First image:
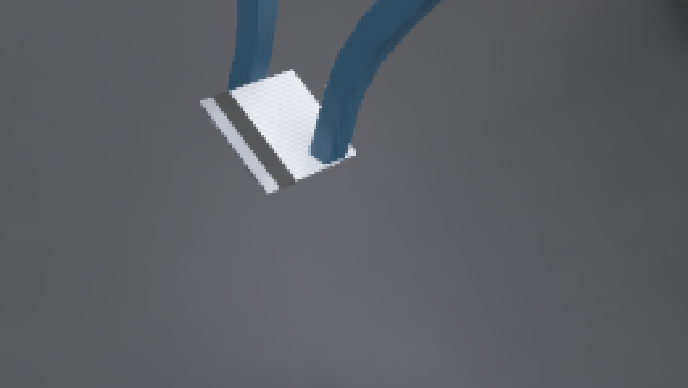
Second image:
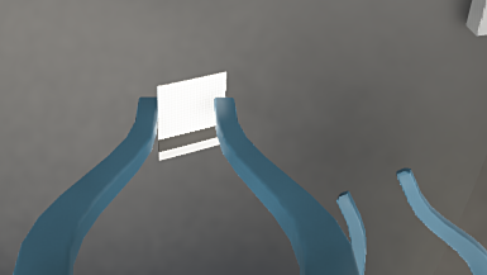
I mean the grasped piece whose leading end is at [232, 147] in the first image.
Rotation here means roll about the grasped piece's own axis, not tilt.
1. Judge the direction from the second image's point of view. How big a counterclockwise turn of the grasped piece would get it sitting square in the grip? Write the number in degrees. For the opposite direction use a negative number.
-24.5
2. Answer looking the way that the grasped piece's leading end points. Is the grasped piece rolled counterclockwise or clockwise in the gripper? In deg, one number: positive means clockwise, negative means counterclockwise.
-24.5
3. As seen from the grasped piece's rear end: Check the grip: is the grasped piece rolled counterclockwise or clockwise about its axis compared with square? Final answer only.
counterclockwise
